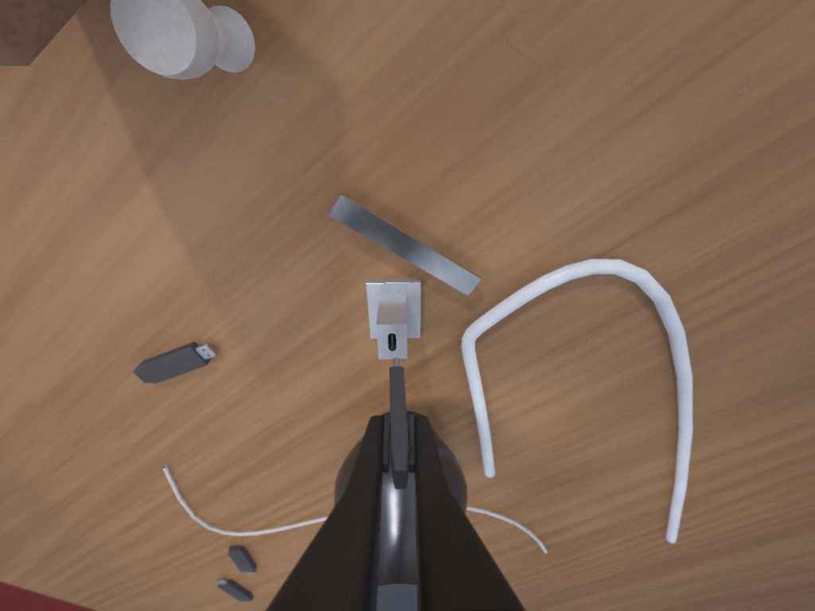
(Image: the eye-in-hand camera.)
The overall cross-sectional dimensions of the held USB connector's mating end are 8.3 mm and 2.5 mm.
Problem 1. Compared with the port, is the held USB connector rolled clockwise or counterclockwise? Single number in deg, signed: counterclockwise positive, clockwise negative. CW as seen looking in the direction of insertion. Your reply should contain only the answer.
-1
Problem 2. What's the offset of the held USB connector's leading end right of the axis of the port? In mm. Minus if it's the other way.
1.8
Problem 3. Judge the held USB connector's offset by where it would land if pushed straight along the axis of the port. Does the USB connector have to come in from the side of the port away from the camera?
Yes
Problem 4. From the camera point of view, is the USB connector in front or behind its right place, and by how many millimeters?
Behind, 2.4 mm
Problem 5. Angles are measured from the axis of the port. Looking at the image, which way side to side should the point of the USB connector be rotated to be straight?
Right
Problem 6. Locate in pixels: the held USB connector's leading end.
(396, 365)
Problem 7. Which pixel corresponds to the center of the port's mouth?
(392, 342)
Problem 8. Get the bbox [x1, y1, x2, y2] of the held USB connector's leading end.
[392, 357, 399, 373]
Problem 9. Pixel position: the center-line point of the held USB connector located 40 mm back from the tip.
(400, 462)
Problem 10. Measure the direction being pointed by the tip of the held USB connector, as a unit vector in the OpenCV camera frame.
[-0.05, -0.55, 0.83]
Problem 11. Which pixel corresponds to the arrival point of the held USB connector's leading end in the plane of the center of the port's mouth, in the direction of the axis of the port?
(396, 347)
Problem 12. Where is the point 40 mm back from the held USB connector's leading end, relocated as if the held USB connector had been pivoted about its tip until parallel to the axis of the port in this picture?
(393, 461)
